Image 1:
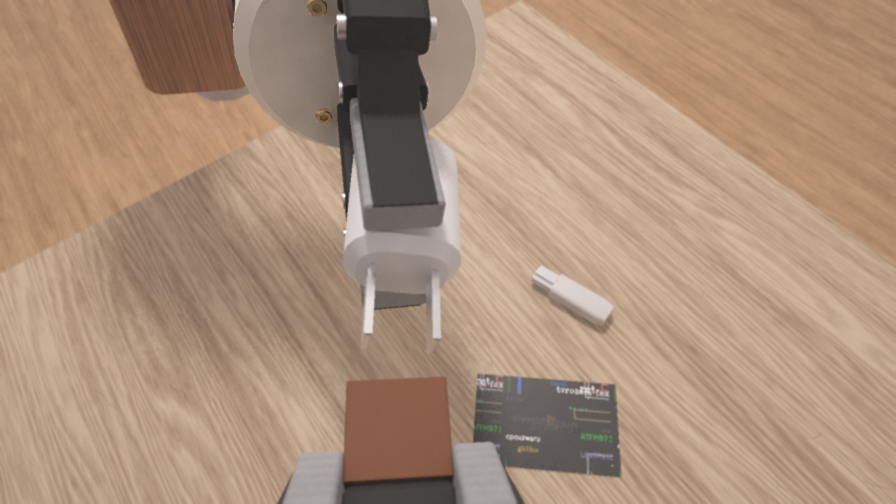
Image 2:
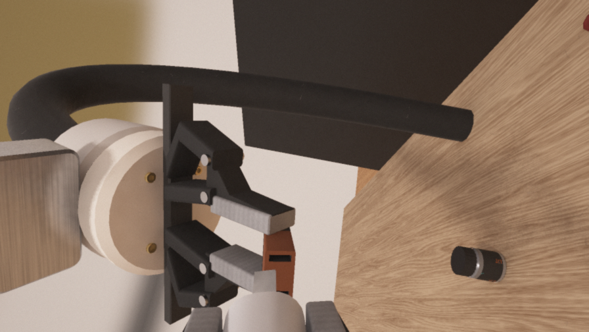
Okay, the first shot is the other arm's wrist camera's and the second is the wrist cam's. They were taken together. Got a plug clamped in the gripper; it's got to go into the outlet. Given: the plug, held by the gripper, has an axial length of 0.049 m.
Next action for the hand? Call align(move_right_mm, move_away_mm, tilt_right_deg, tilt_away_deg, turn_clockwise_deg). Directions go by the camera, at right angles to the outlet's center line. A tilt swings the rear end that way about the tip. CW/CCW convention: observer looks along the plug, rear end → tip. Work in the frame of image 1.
align(-0.8, 3.9, -3, 2, 9)

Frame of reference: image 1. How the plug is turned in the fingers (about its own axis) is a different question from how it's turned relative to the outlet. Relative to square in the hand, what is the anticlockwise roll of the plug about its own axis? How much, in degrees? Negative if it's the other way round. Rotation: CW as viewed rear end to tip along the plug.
5
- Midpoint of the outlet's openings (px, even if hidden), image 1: (397, 389)
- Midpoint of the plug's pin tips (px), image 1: (400, 344)
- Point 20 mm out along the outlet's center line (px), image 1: (395, 298)
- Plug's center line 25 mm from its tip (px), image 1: (402, 238)
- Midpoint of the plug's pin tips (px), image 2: (267, 290)
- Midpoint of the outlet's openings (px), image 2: (279, 276)
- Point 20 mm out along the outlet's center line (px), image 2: (283, 314)
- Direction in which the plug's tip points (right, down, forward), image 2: [-0.06, -0.25, 0.97]
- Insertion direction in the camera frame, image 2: [-0.10, -0.21, 0.97]
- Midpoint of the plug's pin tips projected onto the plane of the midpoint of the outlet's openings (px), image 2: (266, 278)
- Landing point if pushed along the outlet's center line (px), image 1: (401, 380)
